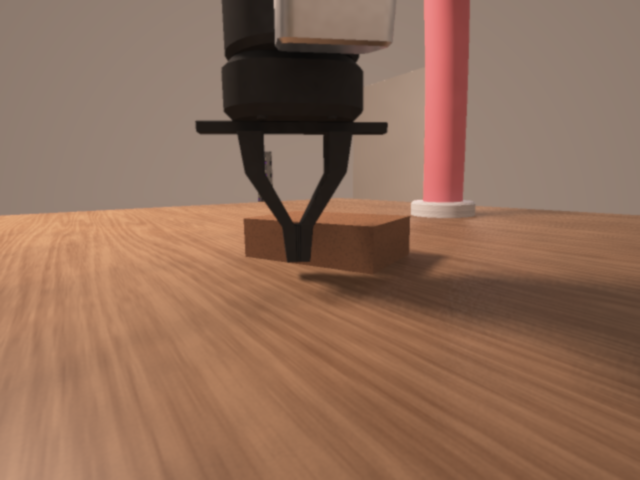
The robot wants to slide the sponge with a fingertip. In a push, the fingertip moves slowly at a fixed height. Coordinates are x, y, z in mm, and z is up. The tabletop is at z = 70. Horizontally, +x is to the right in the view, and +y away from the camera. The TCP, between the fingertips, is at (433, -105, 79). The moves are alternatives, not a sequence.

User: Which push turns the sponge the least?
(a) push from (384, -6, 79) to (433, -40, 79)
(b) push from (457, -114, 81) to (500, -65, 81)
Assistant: (a)

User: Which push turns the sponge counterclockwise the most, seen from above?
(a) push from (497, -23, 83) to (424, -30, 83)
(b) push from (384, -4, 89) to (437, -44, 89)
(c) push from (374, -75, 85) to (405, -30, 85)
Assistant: (a)

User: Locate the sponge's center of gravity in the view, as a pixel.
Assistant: (327, 236)

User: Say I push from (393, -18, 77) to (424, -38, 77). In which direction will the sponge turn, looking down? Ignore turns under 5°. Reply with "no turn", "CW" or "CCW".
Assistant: no turn

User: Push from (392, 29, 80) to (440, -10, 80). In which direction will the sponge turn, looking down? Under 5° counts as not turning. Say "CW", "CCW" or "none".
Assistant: CW

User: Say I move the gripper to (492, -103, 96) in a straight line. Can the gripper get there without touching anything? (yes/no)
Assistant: no

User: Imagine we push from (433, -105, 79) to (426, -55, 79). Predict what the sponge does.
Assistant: It slides, and turns clockwise by about 25° (seen from above).

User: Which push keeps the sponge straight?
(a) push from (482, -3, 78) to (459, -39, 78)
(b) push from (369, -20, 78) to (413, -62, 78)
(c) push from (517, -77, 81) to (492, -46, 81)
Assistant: (a)

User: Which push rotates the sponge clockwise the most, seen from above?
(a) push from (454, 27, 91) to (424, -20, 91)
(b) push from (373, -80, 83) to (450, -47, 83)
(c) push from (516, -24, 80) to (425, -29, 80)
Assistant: (b)

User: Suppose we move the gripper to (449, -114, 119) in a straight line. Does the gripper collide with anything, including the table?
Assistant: No

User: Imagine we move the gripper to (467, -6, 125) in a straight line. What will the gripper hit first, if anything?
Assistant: The sponge
